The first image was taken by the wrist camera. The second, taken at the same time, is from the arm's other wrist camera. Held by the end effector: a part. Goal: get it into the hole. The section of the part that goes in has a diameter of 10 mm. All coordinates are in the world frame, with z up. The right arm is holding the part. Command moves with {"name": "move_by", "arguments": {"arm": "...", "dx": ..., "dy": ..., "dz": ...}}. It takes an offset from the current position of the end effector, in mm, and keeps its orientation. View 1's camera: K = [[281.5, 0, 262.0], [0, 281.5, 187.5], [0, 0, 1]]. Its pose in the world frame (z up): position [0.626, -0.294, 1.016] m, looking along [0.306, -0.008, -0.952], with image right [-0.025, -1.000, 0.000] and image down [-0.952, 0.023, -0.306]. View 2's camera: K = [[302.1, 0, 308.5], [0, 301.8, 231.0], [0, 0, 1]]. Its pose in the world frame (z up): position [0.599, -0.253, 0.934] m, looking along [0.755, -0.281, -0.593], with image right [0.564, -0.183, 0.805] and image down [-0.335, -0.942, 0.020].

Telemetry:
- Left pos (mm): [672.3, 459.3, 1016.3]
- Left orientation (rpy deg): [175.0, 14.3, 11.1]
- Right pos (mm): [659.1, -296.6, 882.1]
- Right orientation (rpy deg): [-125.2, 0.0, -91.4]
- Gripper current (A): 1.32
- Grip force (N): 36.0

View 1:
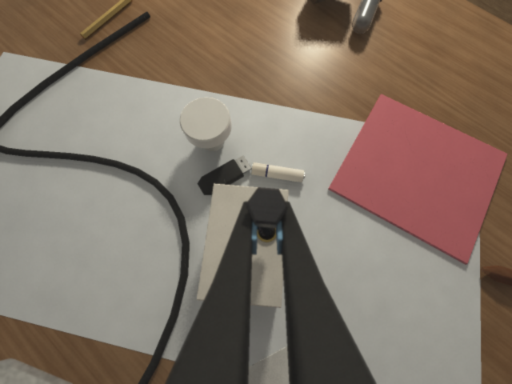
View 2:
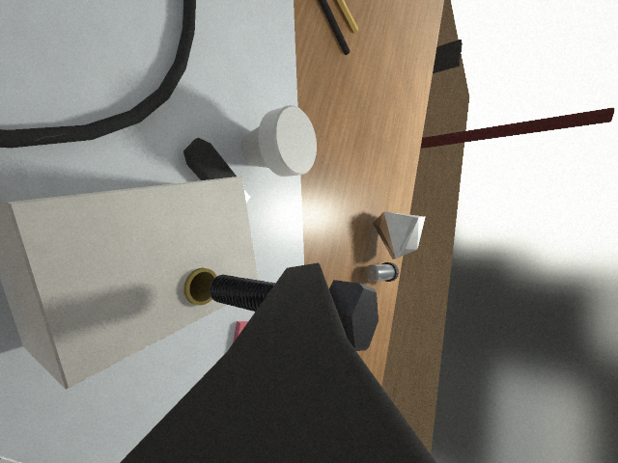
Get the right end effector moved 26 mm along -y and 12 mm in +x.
{"name": "move_by", "arguments": {"arm": "right", "dx": 12.0, "dy": -26.0, "dz": 0.0}}
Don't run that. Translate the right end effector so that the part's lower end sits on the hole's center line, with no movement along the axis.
{"name": "move_by", "arguments": {"arm": "right", "dx": -0.1, "dy": -0.9, "dz": 0.0}}
